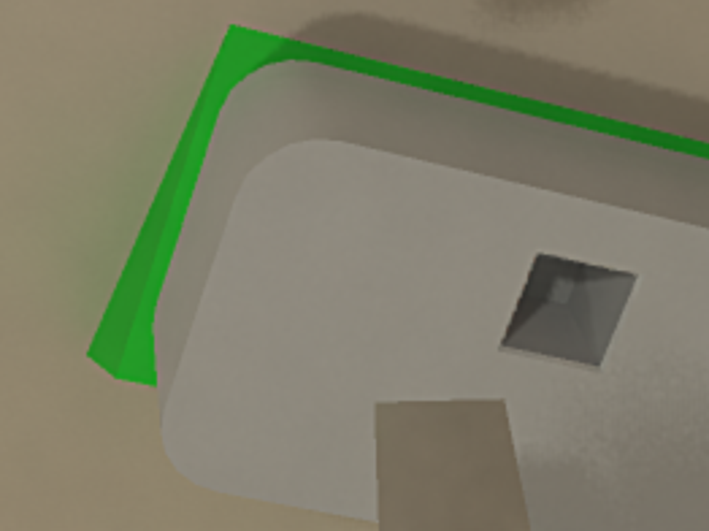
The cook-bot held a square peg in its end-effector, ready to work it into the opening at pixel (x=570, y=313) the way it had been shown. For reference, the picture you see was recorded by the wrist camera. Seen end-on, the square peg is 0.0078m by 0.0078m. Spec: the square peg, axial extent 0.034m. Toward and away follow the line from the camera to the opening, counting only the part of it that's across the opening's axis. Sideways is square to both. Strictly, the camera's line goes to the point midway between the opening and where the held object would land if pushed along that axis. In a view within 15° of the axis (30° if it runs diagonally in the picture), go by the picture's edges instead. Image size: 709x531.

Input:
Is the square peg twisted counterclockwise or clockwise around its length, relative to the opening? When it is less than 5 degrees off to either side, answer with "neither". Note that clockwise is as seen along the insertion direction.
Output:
counterclockwise

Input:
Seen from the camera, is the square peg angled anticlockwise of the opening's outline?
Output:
Yes

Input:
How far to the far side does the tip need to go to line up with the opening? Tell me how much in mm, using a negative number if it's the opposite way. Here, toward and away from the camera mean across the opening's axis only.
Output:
16

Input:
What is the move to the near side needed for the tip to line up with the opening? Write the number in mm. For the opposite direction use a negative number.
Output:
-16

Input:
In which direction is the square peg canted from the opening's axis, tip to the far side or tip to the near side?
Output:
far side

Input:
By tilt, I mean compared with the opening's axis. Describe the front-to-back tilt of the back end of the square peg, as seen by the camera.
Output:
Leaning toward the camera
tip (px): (441, 460)
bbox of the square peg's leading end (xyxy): [374, 398, 508, 520]
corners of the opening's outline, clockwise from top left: (539, 254), (639, 277), (601, 369), (502, 348)
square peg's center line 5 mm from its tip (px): (446, 506)
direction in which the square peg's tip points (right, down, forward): [0.06, -0.17, 0.98]
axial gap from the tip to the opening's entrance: 30 mm
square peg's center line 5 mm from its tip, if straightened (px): (460, 516)
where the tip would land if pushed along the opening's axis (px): (359, 216)
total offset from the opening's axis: 20 mm
